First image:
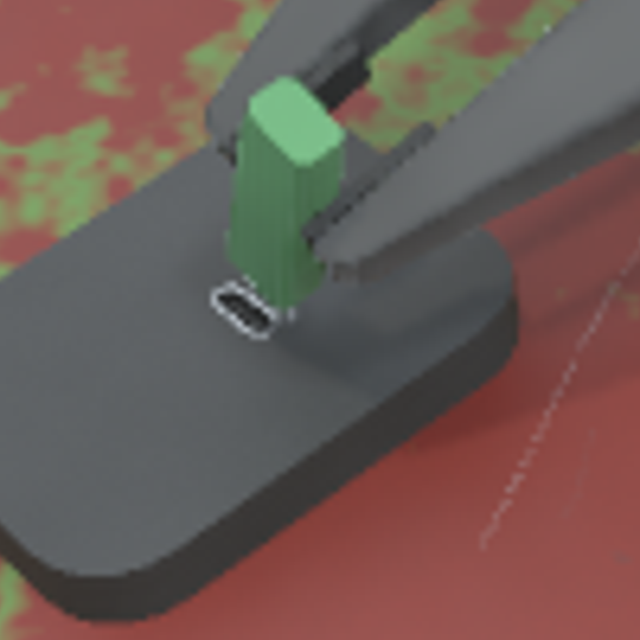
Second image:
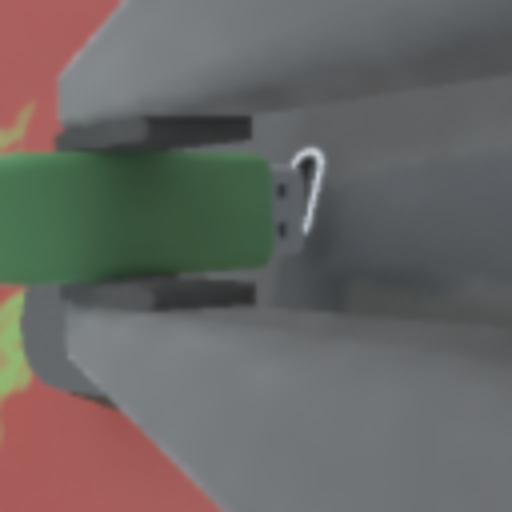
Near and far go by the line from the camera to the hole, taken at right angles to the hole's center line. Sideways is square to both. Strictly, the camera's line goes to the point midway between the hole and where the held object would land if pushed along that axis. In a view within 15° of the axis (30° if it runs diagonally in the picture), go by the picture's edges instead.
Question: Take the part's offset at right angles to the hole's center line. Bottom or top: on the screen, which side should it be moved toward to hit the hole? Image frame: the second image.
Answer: top

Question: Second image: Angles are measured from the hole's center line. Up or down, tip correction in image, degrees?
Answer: Down 20°

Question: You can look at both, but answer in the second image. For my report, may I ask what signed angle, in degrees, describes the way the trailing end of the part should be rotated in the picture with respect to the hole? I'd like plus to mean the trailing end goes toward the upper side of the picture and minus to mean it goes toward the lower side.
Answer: +20°

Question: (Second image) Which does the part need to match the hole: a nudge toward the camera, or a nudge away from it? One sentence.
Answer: It needs a nudge away from the camera.

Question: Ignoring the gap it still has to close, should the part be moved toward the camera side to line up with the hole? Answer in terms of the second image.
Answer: No
